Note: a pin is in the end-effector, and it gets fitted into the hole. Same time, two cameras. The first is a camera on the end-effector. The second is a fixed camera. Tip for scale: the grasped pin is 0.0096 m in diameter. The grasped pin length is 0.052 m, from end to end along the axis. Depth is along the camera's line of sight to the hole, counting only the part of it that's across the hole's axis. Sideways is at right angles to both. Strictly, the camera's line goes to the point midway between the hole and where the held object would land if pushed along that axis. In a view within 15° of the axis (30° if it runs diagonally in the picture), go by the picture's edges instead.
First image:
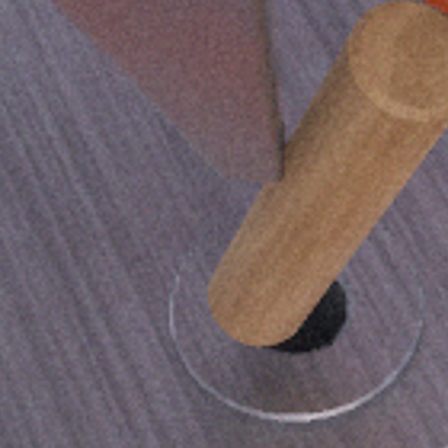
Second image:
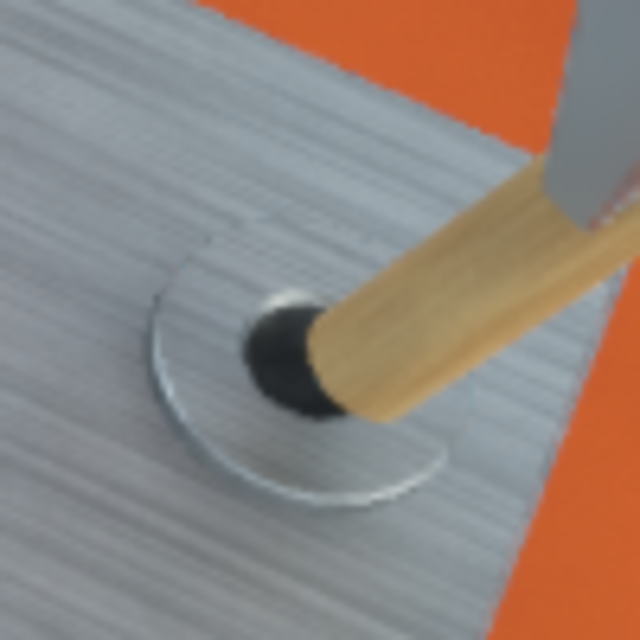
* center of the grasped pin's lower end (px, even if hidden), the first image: [256, 300]
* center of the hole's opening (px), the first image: [296, 303]
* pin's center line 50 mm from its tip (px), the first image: [408, 66]
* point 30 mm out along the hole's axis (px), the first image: [281, 129]
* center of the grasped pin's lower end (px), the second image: [355, 369]
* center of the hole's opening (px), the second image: [313, 356]
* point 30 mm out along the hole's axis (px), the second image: [460, 157]
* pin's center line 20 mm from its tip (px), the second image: [539, 240]
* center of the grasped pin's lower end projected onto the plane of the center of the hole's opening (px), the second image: [320, 415]
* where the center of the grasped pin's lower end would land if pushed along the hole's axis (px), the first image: [261, 340]
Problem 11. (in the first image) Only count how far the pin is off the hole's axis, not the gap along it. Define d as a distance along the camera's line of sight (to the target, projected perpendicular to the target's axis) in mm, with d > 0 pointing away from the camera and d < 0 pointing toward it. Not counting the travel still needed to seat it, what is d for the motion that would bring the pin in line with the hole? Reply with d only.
4
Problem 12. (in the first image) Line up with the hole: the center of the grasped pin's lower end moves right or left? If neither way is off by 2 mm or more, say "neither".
right
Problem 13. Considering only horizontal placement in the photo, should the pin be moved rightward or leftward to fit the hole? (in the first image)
It should be moved rightward.
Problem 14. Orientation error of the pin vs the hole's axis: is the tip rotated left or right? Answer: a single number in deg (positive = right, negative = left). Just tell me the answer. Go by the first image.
-15
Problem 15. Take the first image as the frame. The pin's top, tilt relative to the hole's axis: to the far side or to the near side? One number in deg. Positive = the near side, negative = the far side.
+12
